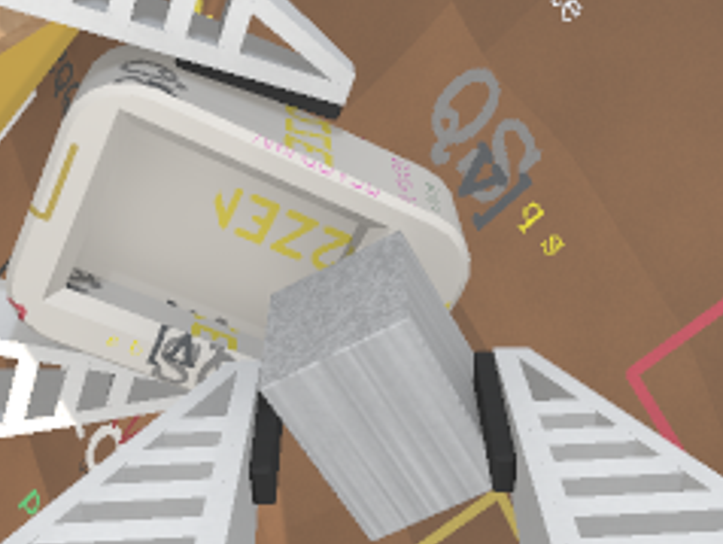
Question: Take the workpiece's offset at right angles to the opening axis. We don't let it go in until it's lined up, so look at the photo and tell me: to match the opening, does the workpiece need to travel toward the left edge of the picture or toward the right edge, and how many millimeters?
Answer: Toward the left edge, 21.4 mm
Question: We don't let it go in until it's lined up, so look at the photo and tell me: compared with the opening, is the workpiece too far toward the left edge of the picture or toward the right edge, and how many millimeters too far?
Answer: Toward the right edge, 21.4 mm
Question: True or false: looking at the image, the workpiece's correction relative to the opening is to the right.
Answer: False
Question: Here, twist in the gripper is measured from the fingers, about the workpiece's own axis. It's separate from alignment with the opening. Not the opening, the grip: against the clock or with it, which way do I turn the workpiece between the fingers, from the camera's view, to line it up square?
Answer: with
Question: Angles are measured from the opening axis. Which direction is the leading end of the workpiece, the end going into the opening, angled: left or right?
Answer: right
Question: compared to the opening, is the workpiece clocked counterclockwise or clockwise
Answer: clockwise
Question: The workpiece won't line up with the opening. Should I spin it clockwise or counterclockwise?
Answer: Spin it 34° counterclockwise.
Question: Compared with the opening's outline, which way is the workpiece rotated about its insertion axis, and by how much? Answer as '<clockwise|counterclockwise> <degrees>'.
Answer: clockwise 34
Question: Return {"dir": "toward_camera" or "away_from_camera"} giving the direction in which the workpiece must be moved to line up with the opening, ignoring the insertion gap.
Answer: {"dir": "toward_camera"}
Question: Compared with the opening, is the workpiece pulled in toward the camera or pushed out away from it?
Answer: Pushed out
